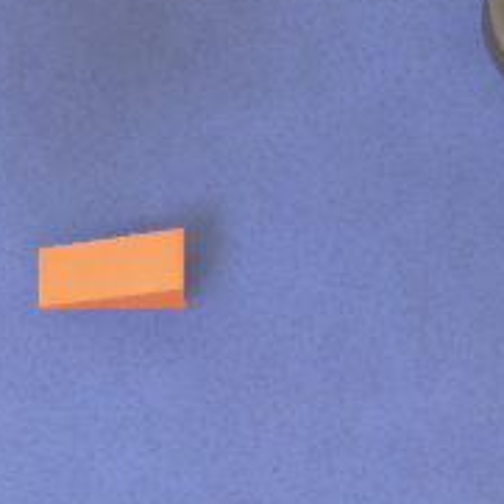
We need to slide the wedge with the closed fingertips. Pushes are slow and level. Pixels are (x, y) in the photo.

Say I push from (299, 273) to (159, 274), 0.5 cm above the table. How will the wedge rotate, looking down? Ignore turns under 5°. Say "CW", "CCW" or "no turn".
no turn
